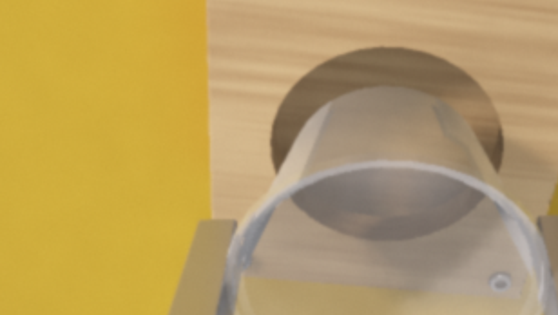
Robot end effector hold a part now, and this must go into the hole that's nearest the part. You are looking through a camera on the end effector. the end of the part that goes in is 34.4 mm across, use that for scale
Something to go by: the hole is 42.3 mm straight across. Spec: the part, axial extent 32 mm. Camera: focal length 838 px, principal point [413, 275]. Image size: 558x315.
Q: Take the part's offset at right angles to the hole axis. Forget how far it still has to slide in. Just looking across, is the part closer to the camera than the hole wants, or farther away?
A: farther away

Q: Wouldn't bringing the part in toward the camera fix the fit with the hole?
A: Yes

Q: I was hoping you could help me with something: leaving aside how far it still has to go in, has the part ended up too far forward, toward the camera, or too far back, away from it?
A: back
